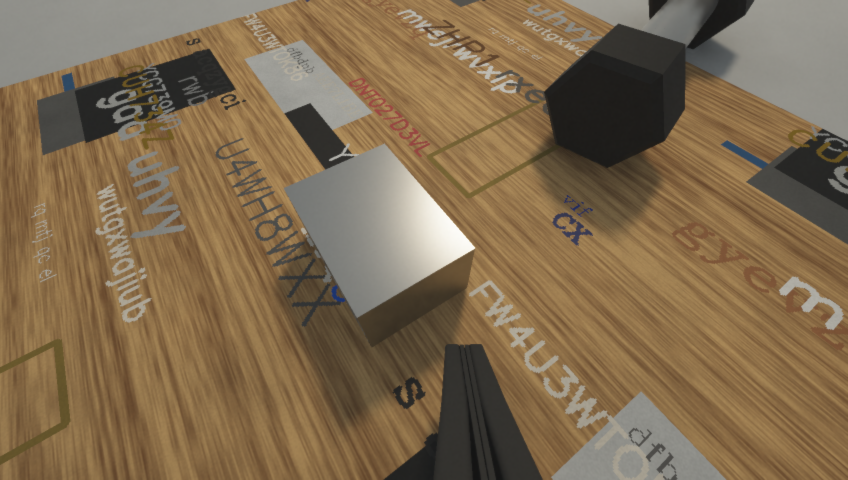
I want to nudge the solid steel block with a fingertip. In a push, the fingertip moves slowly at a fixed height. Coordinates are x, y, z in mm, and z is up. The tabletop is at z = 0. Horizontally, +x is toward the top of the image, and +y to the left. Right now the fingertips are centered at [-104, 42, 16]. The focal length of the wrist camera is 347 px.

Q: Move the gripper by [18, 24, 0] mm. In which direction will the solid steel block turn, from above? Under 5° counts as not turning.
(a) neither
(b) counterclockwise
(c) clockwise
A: c

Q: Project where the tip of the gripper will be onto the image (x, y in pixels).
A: [384, 303]

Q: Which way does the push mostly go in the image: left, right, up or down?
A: left

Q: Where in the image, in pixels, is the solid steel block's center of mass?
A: [378, 239]
